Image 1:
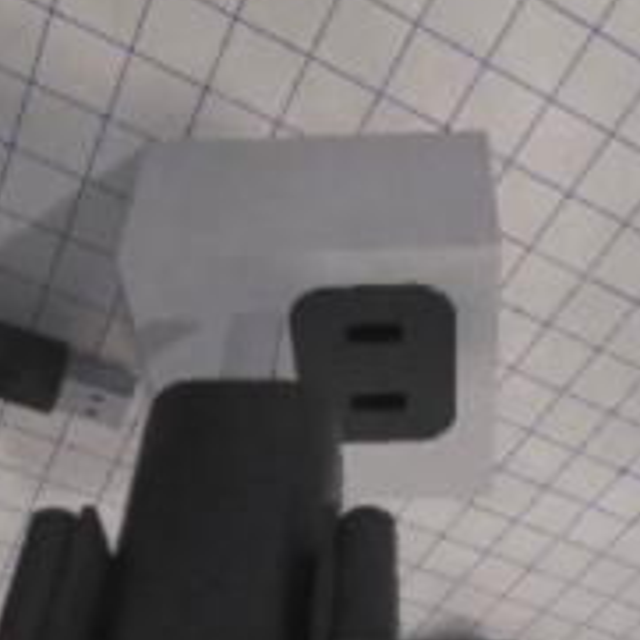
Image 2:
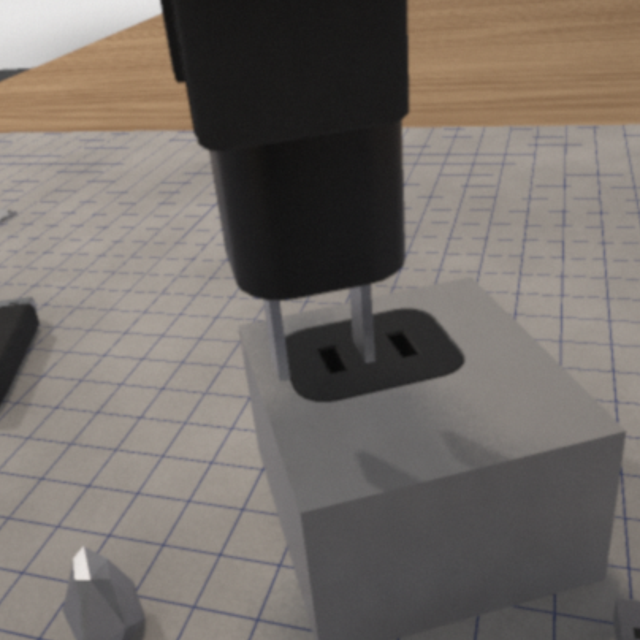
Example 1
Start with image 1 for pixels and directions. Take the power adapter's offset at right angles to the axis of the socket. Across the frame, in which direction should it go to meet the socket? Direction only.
right
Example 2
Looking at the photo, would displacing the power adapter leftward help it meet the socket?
No
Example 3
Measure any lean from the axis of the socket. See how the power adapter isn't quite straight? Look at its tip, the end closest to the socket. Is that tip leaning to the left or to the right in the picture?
Right
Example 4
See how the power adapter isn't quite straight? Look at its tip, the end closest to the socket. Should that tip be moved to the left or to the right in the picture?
Left
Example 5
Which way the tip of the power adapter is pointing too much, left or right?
It points too much to the right.
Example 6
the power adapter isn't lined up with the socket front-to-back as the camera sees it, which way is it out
forward, toward the camera
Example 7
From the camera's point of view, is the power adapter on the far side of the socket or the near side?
The near side
